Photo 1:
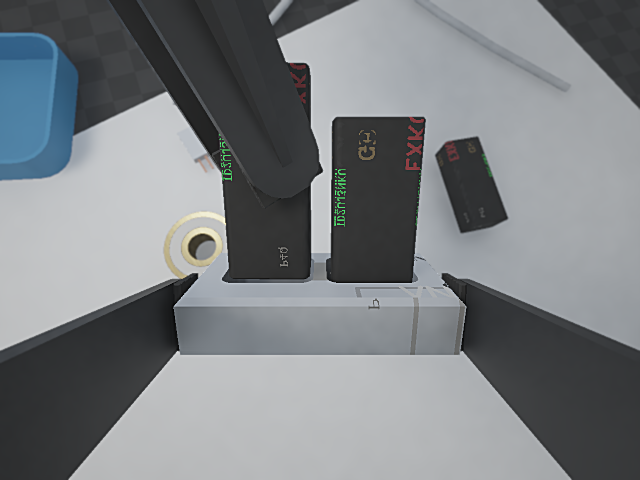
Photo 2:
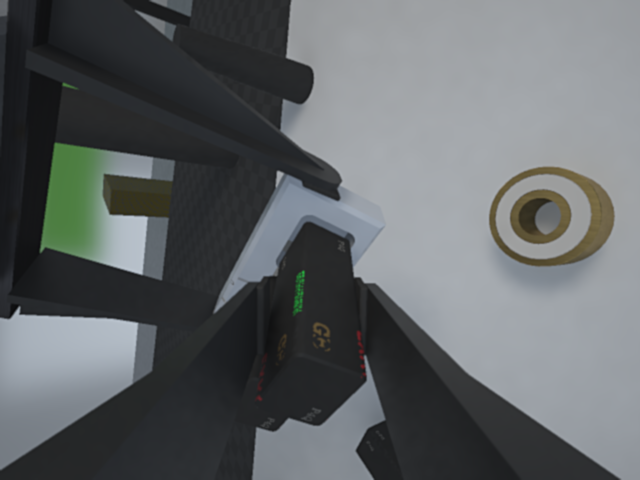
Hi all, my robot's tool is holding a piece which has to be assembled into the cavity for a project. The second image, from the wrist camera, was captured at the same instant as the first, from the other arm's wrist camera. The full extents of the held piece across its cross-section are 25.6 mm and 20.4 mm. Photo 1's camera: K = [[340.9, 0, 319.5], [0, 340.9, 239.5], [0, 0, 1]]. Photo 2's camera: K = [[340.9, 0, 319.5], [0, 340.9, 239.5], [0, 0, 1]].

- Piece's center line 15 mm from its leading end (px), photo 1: (271, 225)

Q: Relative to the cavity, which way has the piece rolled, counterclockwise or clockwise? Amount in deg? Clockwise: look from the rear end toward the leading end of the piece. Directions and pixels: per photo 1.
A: 0.0°
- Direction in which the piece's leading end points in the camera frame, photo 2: [0.00, -0.55, 0.84]
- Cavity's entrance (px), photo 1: (271, 268)
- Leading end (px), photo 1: (273, 268)

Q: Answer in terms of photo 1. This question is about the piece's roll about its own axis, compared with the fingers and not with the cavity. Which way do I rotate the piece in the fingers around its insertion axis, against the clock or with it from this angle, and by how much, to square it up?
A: Against the clock, 27.7°

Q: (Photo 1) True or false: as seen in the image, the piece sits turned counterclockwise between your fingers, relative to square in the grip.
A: False
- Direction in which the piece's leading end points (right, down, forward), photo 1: [-0.01, 0.96, 0.29]

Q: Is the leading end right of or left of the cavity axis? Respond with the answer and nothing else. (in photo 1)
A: Right
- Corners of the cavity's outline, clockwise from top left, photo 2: (305, 211), (359, 237), (322, 287), (272, 265)
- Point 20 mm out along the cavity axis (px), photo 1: (268, 210)
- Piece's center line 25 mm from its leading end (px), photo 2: (312, 295)
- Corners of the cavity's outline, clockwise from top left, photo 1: (236, 257), (314, 257), (313, 282), (218, 282)
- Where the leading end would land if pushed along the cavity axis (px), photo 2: (313, 253)
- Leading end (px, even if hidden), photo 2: (313, 253)
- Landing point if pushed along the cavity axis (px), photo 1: (273, 268)
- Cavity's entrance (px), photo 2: (314, 251)
